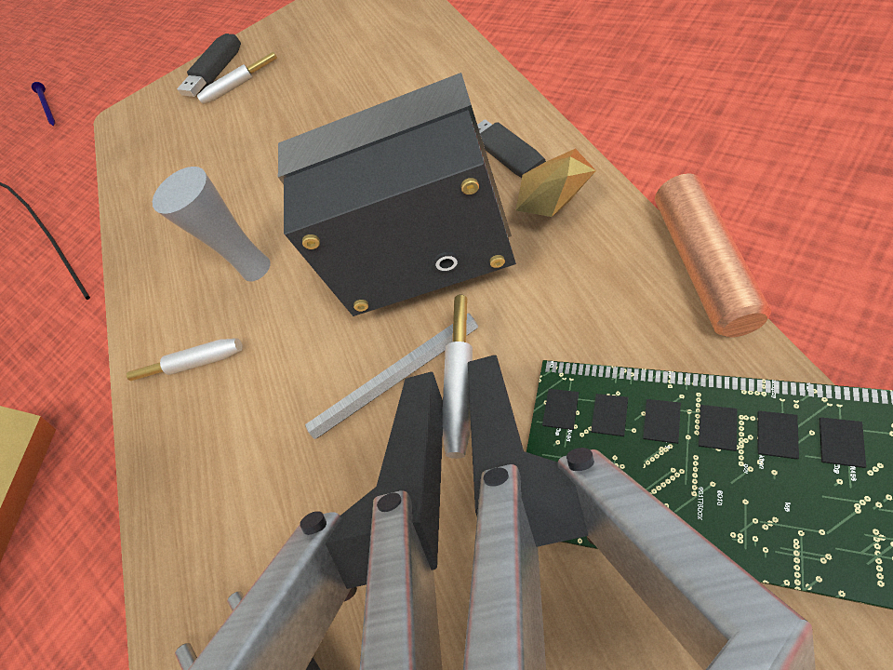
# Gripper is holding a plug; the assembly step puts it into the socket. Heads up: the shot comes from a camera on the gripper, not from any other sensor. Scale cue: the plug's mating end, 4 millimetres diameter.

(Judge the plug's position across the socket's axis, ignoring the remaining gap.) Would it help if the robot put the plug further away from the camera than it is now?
No

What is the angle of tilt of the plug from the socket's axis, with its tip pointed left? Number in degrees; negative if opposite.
-12

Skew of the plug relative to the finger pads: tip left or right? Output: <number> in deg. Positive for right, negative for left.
12

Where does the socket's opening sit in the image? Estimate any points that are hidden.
(446, 263)

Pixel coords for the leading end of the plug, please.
(460, 297)

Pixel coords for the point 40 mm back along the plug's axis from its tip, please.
(456, 419)

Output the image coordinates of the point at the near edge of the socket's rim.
(445, 258)

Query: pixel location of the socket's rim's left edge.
(439, 265)

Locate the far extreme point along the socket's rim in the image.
(447, 268)

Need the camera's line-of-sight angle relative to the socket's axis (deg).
50°

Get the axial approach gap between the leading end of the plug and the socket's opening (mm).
12.9 mm

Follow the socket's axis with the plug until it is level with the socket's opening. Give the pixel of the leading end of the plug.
(453, 264)

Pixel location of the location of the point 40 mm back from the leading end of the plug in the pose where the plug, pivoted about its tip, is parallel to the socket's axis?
(486, 415)
